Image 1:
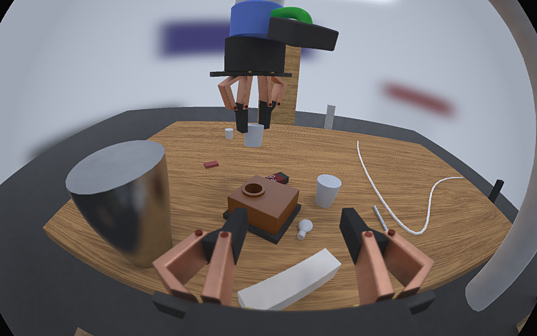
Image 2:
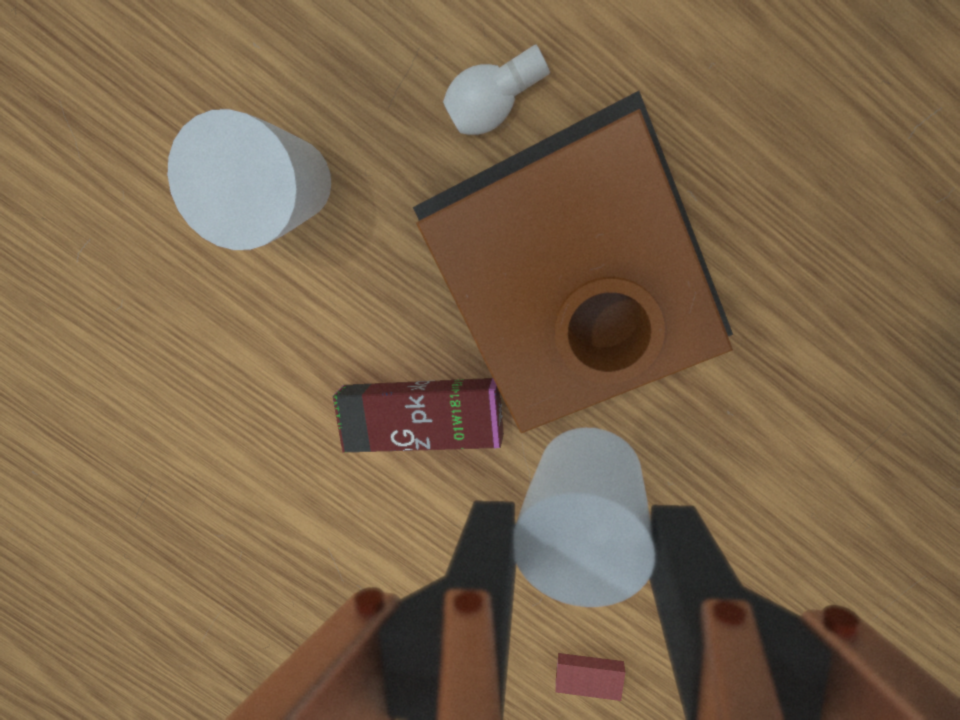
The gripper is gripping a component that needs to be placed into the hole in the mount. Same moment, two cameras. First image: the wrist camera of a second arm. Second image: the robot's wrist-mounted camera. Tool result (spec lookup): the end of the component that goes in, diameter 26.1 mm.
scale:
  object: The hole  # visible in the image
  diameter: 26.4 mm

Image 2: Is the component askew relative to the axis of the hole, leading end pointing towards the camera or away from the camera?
Towards
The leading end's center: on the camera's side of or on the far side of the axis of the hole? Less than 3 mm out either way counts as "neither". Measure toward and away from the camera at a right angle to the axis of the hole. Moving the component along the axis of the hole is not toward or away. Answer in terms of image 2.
Far side
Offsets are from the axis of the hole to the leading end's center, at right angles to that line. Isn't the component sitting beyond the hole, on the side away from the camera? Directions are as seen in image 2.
Yes
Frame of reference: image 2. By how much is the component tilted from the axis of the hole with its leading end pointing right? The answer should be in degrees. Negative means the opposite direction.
7
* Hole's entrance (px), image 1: (253, 188)
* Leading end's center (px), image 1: (252, 145)
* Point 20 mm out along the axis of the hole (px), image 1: (253, 176)
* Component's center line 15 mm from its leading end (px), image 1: (253, 134)
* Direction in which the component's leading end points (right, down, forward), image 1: [-0.08, 0.93, 0.35]
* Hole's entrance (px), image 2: (609, 332)
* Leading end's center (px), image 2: (589, 471)
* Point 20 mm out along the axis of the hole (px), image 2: (614, 350)
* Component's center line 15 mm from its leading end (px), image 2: (585, 509)
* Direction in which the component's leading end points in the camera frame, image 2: [0.21, -0.40, 0.89]
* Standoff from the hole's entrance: 60.3 mm
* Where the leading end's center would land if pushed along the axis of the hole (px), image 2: (581, 385)
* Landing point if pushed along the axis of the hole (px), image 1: (251, 181)
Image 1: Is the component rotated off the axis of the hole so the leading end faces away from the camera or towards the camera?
Towards
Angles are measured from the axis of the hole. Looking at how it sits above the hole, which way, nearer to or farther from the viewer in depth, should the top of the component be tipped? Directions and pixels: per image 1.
Toward the viewer
